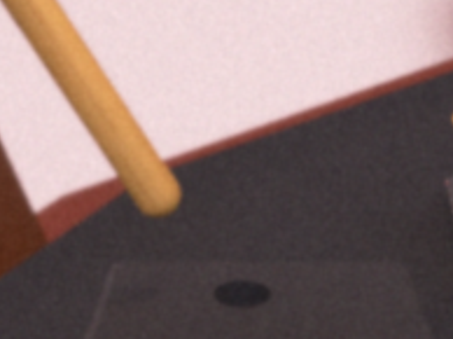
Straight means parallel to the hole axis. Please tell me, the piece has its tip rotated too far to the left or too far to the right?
Too far to the right.

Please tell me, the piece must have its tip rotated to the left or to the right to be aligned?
To the left.

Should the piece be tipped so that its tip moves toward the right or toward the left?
Its tip should move toward the left.

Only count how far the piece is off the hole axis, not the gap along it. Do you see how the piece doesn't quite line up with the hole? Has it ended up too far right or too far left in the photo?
It's ended up too far left.
